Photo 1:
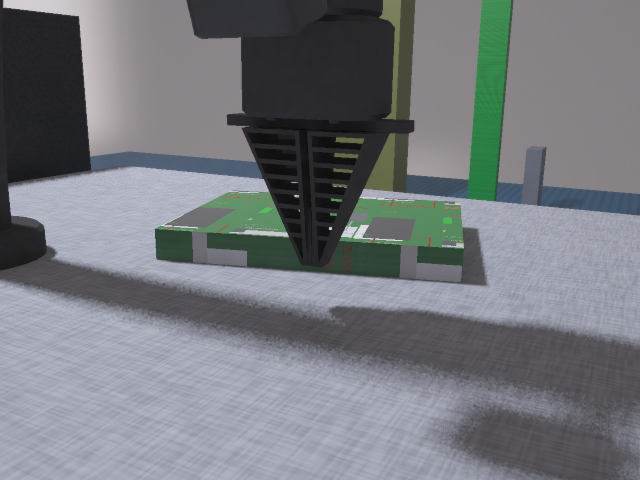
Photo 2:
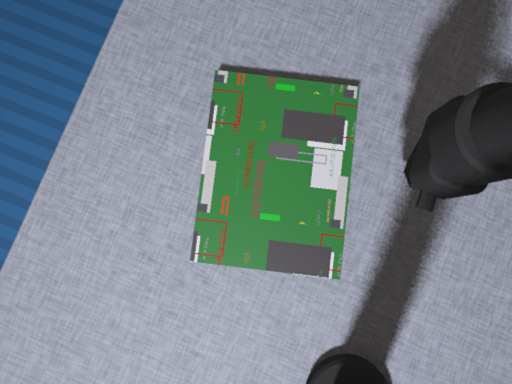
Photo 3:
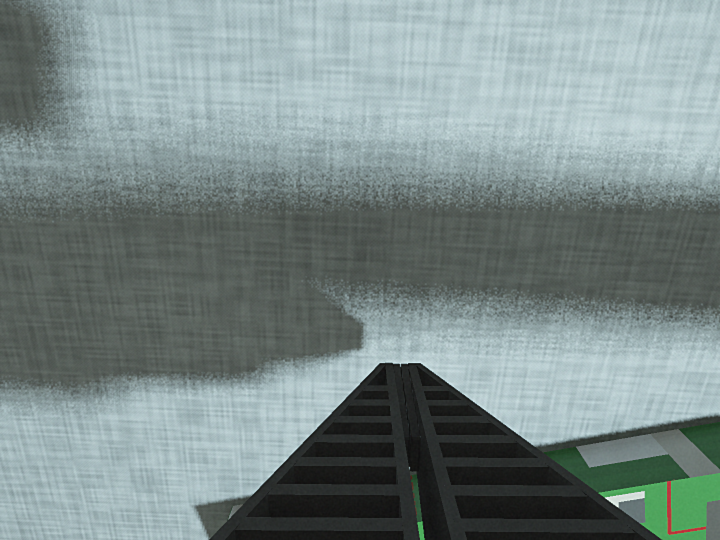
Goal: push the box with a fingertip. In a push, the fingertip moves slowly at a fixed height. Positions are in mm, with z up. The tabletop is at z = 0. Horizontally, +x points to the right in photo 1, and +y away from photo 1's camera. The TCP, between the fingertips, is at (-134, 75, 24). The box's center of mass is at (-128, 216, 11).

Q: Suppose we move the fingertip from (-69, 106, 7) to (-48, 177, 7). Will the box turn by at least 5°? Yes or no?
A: Yes
